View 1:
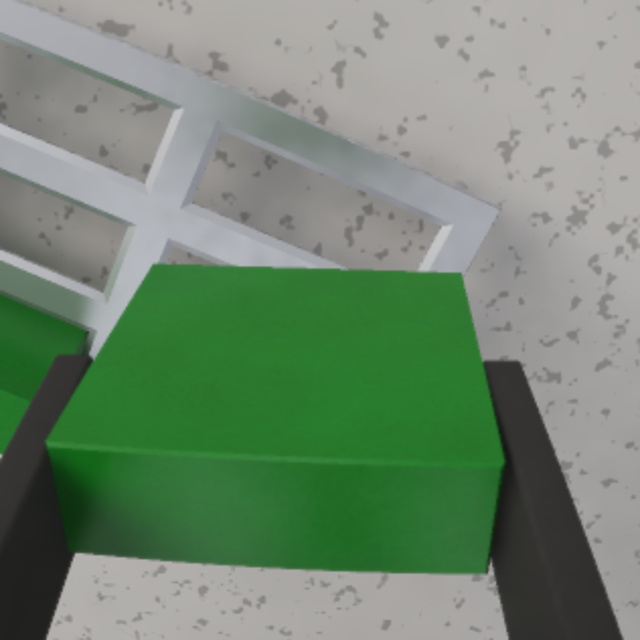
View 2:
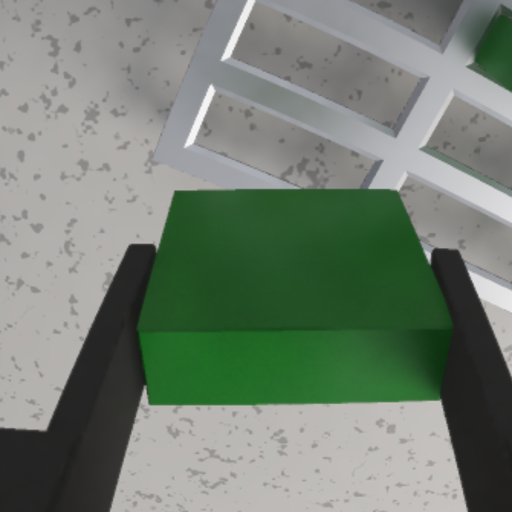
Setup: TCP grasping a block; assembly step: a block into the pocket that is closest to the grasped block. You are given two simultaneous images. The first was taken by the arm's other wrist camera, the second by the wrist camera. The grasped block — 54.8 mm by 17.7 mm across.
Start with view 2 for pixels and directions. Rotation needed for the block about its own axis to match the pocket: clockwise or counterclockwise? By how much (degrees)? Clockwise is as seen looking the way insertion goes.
Clockwise, 24.0°

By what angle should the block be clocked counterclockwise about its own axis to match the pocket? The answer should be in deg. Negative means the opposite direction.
-24.0

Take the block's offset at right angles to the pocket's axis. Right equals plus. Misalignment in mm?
1 mm

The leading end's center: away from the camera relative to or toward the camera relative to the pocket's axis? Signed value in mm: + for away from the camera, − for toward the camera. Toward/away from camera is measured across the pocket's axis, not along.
0

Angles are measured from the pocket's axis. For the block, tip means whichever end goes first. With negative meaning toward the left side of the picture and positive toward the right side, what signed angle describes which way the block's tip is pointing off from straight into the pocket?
-2.9°

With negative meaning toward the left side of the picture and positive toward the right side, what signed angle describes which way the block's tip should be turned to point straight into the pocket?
+2.9°

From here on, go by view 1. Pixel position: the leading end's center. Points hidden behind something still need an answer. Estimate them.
(305, 312)

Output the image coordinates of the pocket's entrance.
(317, 216)

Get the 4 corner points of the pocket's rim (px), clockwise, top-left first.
(221, 132), (442, 228), (406, 295), (190, 204)

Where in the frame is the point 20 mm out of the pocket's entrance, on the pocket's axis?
(315, 247)

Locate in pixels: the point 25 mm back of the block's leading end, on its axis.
(293, 380)

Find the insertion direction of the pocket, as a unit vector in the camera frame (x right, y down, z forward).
[-0.01, -0.41, 0.91]

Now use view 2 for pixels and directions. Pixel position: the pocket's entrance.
(284, 152)

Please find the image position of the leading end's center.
(286, 220)

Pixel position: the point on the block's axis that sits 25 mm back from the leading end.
(289, 270)

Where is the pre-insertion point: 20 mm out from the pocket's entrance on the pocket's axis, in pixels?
(282, 174)

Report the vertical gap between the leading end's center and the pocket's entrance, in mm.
51 mm

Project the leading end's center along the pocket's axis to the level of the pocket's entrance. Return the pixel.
(288, 152)

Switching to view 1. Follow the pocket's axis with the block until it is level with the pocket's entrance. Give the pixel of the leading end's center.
(310, 215)
